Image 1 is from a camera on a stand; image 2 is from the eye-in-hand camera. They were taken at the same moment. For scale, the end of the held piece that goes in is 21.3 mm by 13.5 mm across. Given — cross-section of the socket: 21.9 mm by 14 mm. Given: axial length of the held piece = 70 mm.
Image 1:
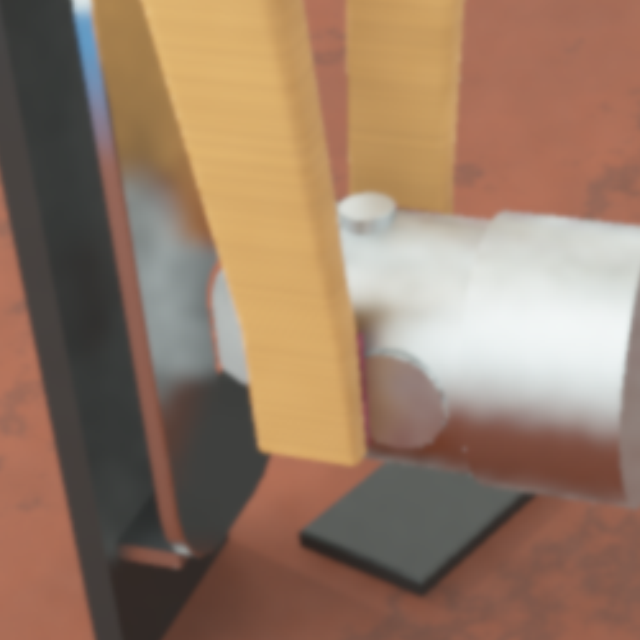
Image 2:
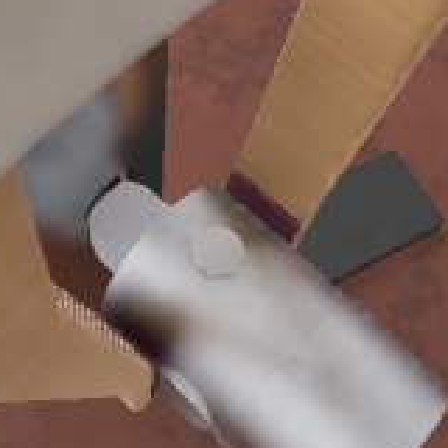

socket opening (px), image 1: (229, 315)
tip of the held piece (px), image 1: (230, 315)
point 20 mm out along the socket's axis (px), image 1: (343, 329)
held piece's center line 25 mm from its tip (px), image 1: (374, 334)
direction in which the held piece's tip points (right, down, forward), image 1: [-0.93, -0.15, 0.32]
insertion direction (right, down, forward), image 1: [-0.94, -0.15, 0.31]
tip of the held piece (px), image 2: (110, 214)
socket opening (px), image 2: (112, 208)
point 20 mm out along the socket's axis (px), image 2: (186, 271)
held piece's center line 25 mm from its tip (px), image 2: (203, 296)
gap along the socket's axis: 1.1 mm
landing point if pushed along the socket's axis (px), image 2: (106, 211)
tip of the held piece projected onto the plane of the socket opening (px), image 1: (224, 314)

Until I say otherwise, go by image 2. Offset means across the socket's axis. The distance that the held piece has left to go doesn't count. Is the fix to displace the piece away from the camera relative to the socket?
Yes

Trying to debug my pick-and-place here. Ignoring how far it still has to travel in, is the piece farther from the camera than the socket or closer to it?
Closer

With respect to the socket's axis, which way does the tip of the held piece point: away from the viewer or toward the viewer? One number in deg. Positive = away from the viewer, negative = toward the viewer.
0.4

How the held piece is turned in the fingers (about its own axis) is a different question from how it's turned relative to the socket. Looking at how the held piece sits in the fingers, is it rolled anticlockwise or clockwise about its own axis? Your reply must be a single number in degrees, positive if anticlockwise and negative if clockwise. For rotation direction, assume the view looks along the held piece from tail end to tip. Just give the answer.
-1.1

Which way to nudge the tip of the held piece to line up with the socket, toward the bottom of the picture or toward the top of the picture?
up

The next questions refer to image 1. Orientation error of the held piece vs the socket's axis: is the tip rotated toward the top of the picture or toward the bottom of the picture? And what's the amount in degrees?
0.4° up
